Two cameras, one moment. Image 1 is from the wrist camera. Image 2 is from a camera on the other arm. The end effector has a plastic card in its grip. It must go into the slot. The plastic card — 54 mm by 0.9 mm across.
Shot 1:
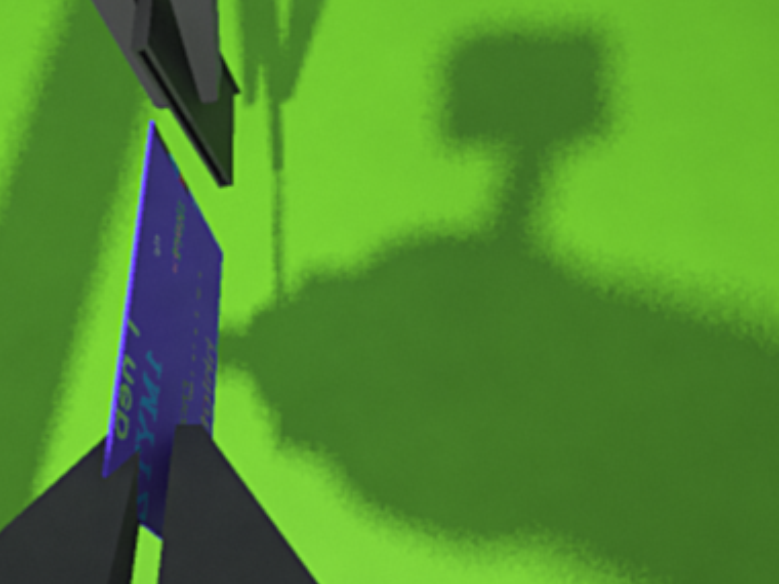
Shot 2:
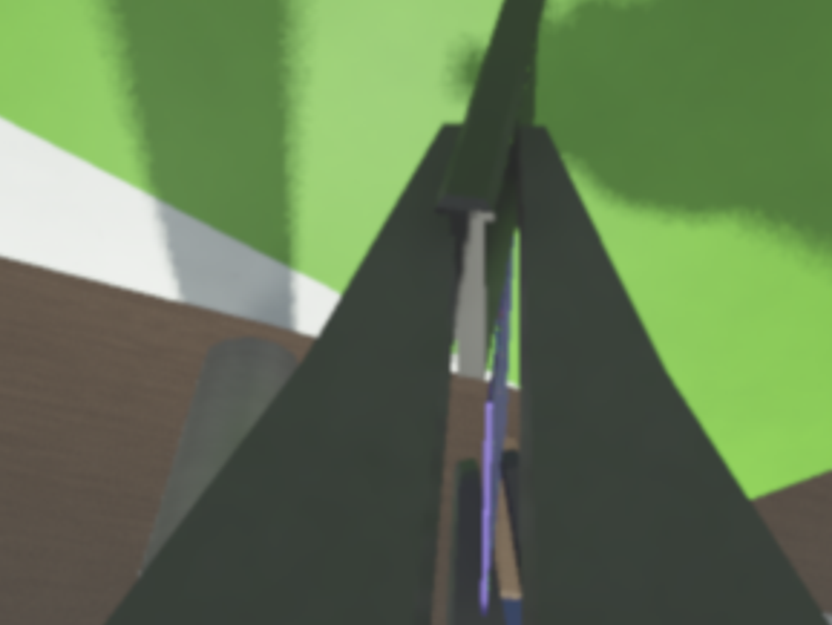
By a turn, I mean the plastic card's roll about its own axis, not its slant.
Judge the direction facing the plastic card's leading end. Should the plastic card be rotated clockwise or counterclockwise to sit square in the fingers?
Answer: Counterclockwise
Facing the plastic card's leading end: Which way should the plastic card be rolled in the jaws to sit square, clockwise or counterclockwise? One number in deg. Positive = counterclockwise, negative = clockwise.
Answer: 19
